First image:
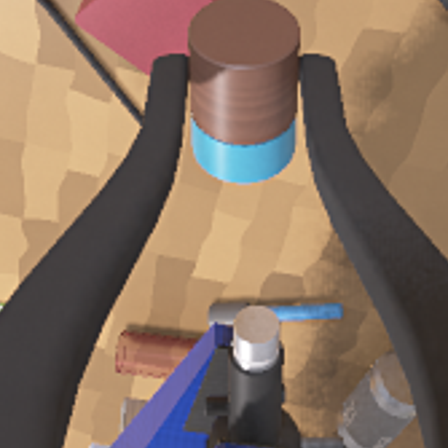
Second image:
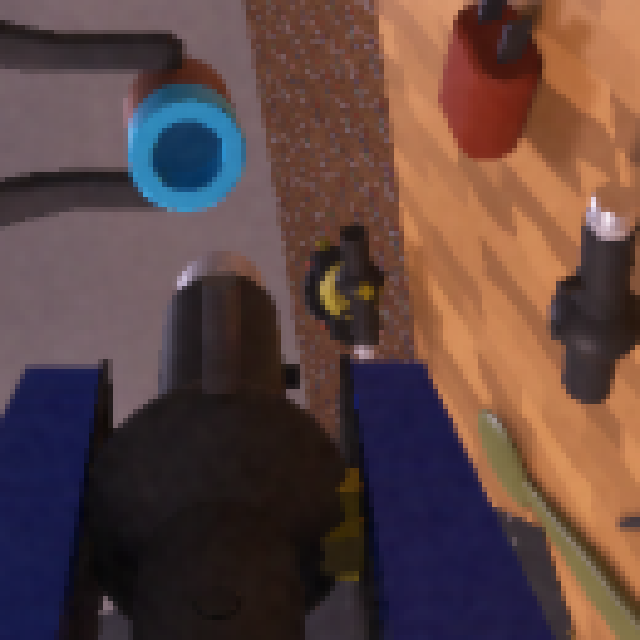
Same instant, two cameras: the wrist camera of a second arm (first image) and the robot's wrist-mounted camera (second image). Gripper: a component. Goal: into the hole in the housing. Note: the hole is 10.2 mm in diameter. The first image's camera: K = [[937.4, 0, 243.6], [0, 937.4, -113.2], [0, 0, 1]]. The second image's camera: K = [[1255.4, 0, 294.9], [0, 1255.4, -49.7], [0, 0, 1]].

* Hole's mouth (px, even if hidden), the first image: (244, 144)
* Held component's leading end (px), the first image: (256, 324)
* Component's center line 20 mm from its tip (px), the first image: (255, 394)
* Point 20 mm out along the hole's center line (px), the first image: (244, 226)
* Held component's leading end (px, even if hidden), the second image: (222, 290)
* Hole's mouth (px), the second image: (188, 156)
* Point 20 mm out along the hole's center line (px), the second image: (199, 209)
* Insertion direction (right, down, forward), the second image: [-0.15, -0.17, 0.97]
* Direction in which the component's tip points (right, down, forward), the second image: [-0.05, -0.18, 0.98]
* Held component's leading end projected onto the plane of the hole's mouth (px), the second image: (189, 140)
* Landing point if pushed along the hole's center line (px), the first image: (258, 142)
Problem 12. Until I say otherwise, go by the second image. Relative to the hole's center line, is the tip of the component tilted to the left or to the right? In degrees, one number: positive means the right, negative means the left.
5.6
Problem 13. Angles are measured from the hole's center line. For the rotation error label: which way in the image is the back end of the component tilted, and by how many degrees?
Left, 5.6°
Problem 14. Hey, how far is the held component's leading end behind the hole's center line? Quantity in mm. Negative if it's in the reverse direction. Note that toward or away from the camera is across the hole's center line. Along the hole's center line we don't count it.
-2
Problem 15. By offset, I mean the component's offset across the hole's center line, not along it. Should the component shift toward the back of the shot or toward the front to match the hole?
Toward the back
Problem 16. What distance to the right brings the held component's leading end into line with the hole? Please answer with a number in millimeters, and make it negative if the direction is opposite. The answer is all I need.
-1
